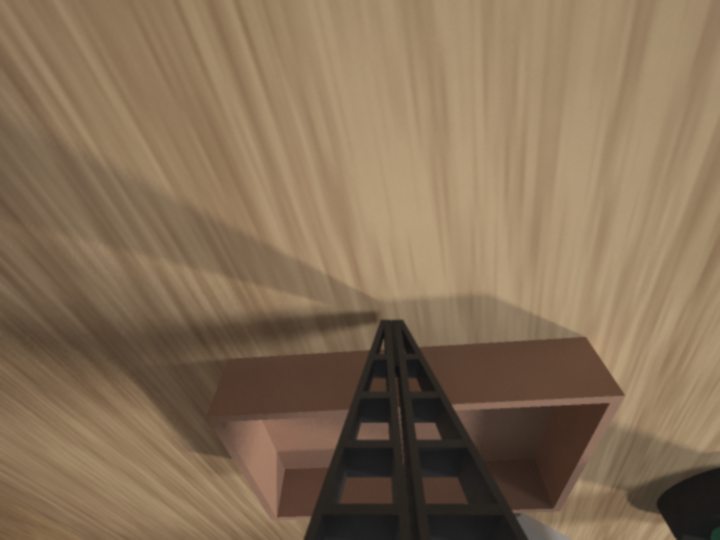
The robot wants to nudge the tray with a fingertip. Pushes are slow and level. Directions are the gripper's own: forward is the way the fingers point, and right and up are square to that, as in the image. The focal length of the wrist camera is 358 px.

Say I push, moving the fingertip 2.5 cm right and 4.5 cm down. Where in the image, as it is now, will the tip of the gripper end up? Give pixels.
[441, 394]

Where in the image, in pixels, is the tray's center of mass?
[406, 430]

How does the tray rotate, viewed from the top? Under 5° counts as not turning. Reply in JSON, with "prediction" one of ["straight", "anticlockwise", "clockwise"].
{"prediction": "clockwise"}

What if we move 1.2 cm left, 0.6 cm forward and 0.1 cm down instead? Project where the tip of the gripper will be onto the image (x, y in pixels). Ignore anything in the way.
[360, 317]
